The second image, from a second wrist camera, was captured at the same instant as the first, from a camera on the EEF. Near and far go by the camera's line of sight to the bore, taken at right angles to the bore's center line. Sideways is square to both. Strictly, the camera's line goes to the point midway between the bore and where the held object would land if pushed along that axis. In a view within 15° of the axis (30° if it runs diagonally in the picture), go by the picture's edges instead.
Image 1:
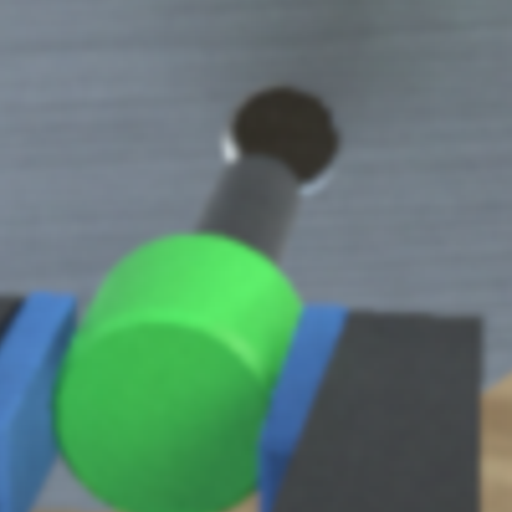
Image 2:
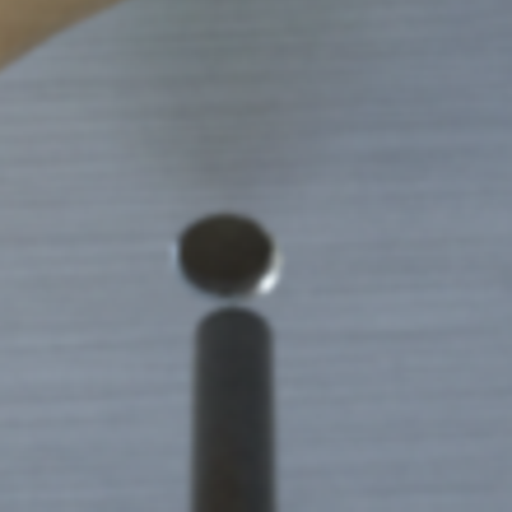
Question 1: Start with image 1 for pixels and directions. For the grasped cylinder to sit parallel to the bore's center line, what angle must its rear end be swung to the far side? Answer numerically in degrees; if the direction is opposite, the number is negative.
0
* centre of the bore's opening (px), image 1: (283, 140)
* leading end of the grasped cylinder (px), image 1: (257, 196)
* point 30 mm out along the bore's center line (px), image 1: (215, 308)
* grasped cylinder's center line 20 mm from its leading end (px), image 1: (209, 314)
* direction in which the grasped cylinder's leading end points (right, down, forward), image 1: [0.00, -0.40, 0.92]
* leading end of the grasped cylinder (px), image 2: (233, 338)
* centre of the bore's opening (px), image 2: (226, 259)
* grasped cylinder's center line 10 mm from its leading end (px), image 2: (233, 444)
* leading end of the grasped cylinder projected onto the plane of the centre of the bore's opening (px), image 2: (233, 250)
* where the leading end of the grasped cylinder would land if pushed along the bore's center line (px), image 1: (276, 150)
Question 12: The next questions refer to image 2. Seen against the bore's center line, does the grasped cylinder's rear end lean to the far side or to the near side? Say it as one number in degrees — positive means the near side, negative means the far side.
0
